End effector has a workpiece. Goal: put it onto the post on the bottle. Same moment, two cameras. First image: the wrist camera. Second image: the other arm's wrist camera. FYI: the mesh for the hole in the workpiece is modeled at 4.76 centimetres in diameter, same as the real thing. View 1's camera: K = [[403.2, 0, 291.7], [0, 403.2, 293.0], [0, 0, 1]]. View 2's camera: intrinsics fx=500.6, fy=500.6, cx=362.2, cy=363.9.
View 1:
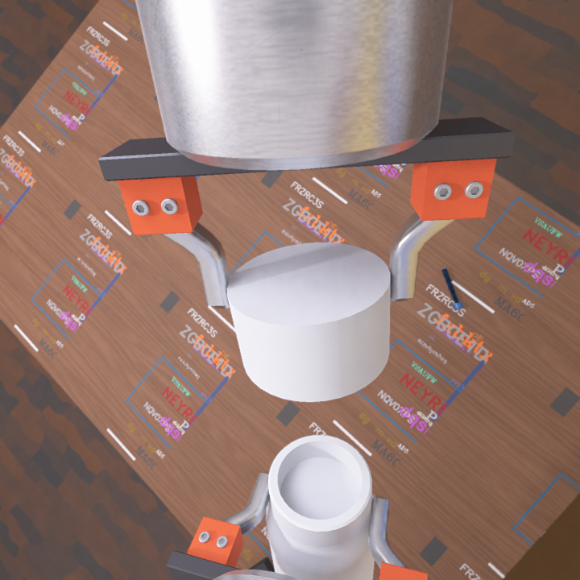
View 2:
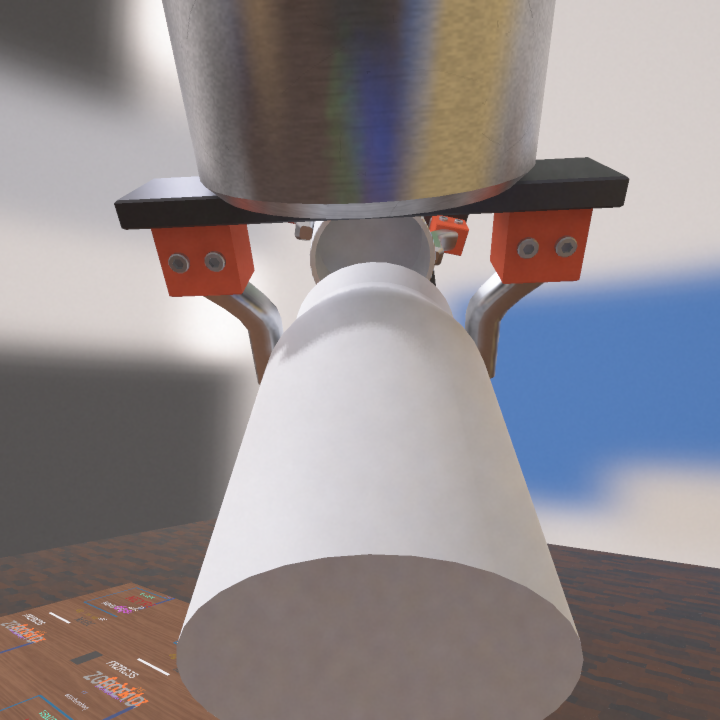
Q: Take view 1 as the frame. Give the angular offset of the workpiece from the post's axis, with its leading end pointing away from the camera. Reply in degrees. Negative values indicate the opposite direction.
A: -1.1

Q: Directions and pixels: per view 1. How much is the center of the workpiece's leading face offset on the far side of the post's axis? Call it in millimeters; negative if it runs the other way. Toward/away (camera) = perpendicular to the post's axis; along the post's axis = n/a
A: 5

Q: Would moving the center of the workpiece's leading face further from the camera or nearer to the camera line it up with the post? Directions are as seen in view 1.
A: Nearer

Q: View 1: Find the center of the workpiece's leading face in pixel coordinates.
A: (314, 347)

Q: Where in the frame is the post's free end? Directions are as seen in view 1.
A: (319, 476)

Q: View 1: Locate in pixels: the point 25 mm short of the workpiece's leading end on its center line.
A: (308, 288)

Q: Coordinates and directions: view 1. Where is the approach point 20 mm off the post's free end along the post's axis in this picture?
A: (318, 448)

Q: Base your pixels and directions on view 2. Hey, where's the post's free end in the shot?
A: (374, 335)

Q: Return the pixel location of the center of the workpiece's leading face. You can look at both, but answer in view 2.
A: (372, 261)

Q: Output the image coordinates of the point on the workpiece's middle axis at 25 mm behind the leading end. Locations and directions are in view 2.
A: (369, 240)

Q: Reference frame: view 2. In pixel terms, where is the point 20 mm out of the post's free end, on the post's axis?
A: (374, 305)

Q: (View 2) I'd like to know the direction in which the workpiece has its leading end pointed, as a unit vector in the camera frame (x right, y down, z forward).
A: [0.04, 0.54, -0.84]

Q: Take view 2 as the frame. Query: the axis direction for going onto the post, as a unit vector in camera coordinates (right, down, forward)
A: [-0.02, 0.55, -0.84]

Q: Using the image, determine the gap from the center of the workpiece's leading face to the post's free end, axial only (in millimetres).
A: 71 mm

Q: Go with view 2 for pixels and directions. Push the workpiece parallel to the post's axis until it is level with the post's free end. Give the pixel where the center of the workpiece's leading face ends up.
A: (373, 350)

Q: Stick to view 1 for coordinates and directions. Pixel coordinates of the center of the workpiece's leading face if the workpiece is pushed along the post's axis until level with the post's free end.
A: (320, 466)
